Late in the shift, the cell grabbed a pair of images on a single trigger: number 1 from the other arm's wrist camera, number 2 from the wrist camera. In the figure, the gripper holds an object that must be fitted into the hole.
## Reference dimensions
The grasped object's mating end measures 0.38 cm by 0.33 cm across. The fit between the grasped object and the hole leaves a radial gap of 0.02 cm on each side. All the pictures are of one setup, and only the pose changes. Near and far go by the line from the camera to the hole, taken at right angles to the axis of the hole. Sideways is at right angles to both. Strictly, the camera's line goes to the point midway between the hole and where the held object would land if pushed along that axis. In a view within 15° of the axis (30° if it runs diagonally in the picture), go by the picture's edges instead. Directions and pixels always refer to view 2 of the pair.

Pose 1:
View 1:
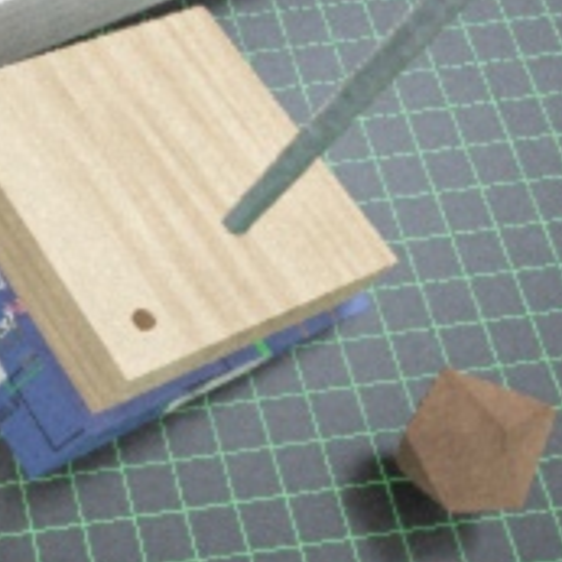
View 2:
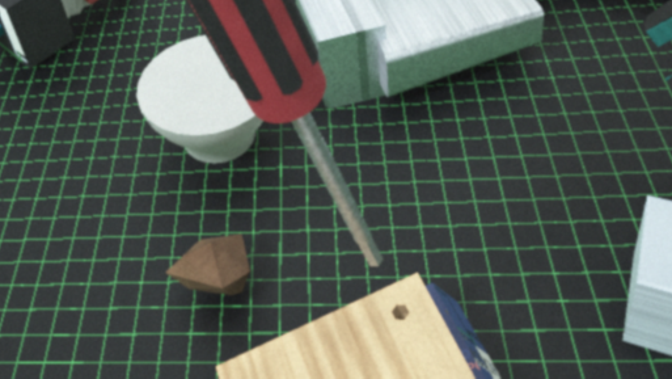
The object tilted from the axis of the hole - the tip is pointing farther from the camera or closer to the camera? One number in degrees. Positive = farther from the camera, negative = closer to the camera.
1

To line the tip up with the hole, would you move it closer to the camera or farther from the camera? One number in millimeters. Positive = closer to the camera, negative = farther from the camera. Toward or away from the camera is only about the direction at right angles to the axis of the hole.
0

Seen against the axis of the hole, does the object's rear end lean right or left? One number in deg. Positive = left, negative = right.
1
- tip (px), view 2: (375, 259)
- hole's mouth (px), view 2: (400, 312)
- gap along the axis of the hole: 25 mm

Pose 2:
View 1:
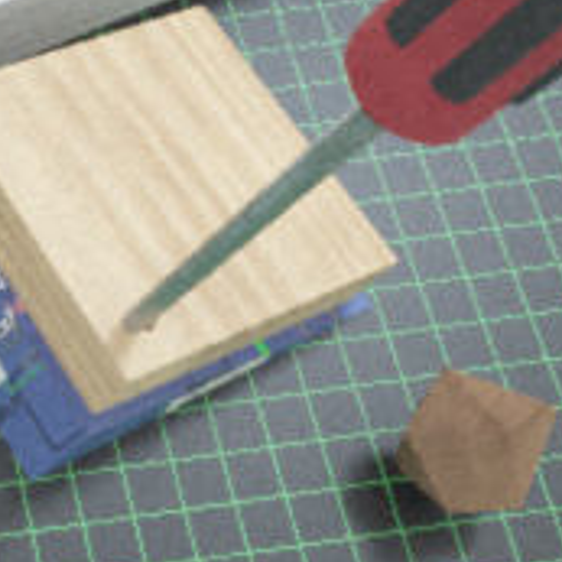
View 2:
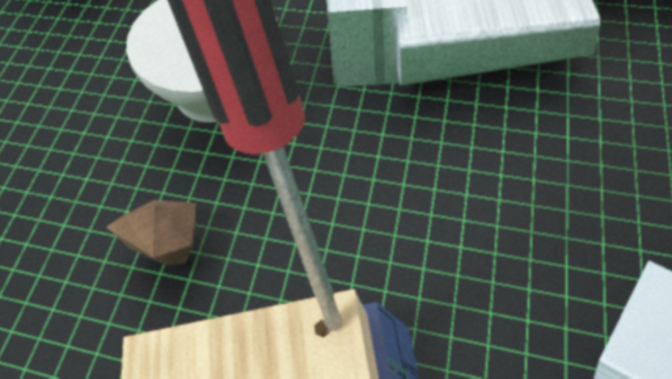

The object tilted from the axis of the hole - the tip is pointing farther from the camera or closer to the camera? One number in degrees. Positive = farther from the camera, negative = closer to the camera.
-3

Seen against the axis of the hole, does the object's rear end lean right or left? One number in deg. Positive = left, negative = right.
-6
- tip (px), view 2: (334, 324)
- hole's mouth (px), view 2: (322, 328)
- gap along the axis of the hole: 1 mm

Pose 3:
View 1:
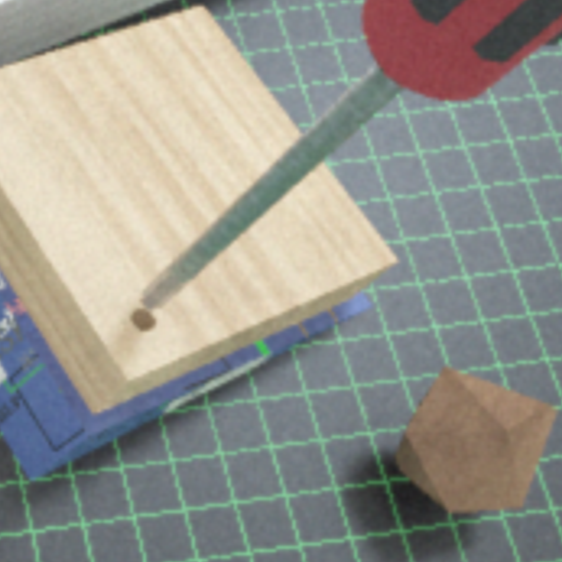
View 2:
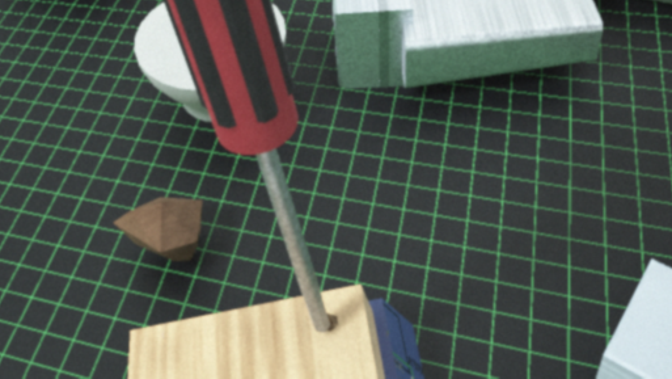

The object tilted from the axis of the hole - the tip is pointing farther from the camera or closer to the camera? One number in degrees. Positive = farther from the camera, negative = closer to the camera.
-2

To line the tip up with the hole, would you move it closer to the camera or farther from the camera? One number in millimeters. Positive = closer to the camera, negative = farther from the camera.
-1

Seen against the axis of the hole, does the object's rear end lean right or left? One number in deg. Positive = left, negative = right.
-6
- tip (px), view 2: (321, 325)
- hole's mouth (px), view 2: (329, 322)
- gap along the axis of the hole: 2 mm

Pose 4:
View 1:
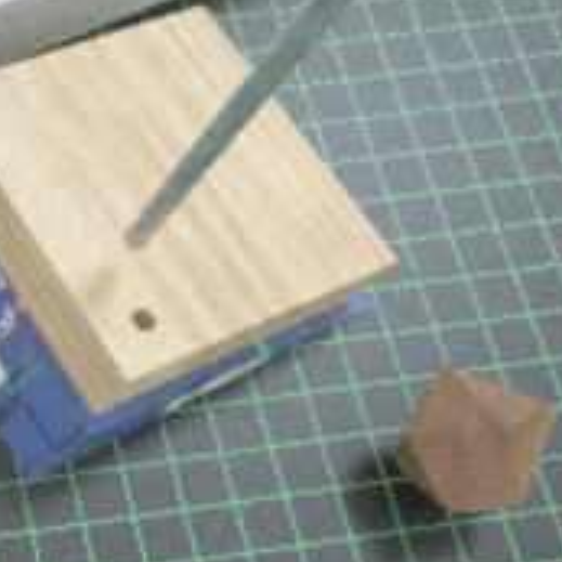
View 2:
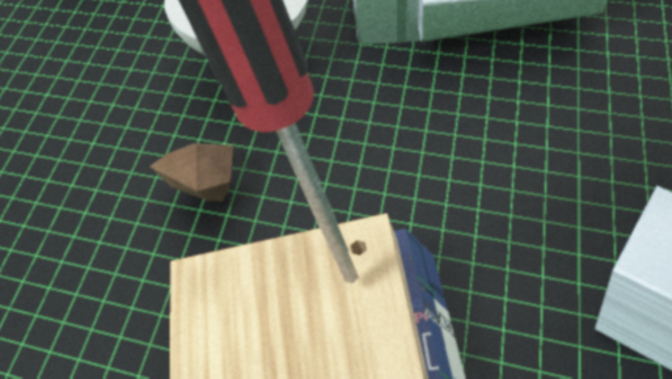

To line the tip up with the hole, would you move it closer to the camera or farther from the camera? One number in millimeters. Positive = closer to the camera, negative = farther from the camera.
-9

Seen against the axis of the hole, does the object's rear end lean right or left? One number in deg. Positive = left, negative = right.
-1
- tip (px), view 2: (351, 276)
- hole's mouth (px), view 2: (358, 247)
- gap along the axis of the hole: 5 mm
